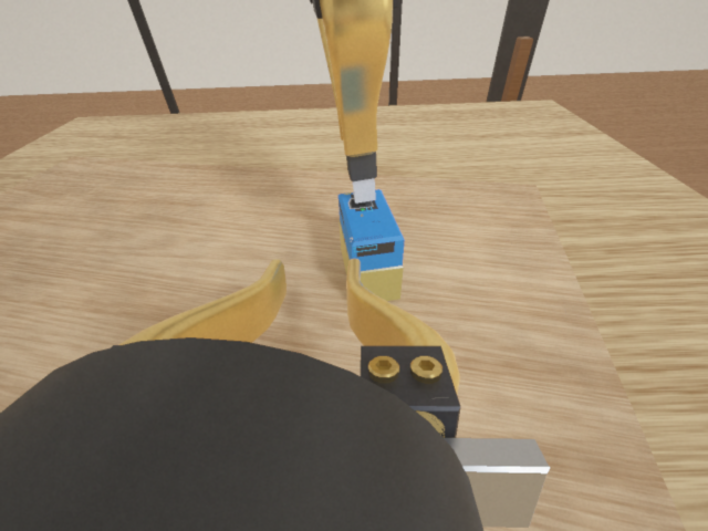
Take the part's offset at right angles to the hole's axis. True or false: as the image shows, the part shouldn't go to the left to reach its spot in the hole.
False
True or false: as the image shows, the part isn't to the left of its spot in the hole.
True
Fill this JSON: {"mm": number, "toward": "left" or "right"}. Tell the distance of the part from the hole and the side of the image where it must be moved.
{"mm": 2.6, "toward": "left"}
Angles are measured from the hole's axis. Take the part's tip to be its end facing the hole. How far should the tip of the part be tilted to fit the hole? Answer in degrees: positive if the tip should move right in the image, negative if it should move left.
-3°
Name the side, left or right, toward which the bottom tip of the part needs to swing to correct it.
left
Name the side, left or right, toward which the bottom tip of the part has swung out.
right
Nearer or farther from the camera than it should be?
farther
